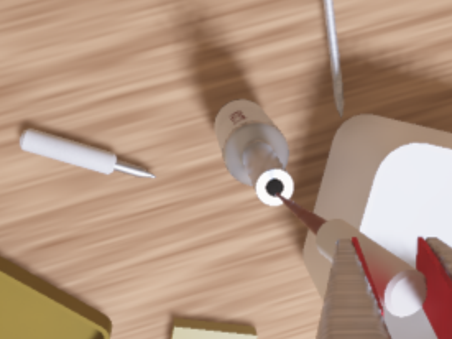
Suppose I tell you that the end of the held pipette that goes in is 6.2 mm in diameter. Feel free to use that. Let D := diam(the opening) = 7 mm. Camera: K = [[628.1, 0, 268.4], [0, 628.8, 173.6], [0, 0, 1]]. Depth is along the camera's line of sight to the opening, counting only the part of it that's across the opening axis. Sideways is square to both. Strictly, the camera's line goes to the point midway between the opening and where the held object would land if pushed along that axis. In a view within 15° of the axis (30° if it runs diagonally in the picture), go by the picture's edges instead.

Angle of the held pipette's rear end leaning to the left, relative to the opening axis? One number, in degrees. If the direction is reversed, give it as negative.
-10
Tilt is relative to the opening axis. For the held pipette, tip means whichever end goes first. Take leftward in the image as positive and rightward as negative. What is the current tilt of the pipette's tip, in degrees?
10°
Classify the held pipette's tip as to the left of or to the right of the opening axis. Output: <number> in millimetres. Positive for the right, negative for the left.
-0.4
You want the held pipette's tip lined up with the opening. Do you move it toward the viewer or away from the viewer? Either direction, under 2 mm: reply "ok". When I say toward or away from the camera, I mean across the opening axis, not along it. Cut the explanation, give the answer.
ok
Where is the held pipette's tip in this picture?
[277, 194]
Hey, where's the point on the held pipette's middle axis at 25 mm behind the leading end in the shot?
[306, 216]
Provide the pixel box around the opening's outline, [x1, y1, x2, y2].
[264, 177, 284, 197]
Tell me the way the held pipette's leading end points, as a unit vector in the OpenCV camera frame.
[-0.33, -0.23, 0.91]
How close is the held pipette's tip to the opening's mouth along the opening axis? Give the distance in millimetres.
5.6 mm
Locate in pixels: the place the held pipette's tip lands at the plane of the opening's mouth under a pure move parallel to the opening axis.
[274, 189]
